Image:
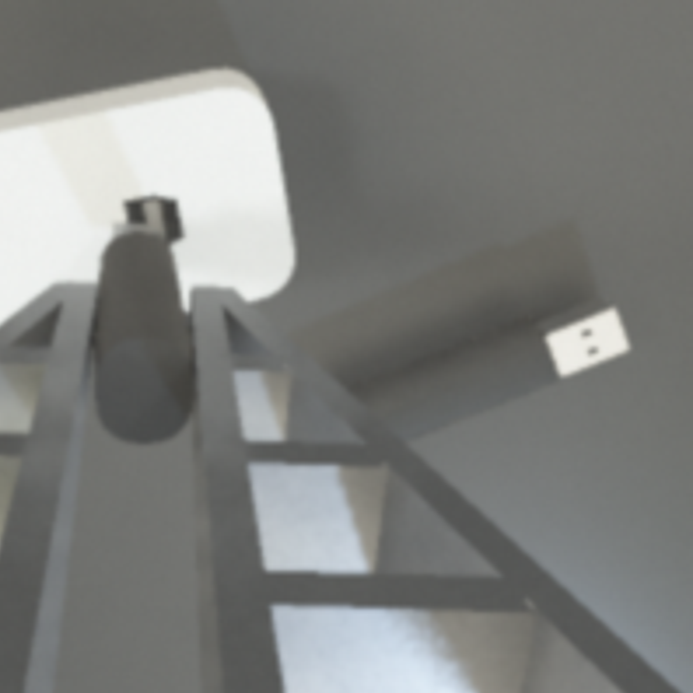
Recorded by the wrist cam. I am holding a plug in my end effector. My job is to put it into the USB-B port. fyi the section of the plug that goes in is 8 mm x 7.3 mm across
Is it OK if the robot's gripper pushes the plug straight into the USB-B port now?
No. Tilt the plug's back end 5° further from the camera, pivoting on its leading end. Roll it 13° anticlockwise, as seen from its back end. Move the plug 2.7 mm to the right and 2.9 mm nearer to the camera. Then slide it straight in.
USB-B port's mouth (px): (154, 223)
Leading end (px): (135, 249)
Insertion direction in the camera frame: [-0.01, -0.34, 0.94]
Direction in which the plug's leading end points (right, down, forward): [-0.04, -0.27, 0.96]
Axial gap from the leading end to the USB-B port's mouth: 3.7 mm
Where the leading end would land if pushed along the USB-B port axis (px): (136, 240)
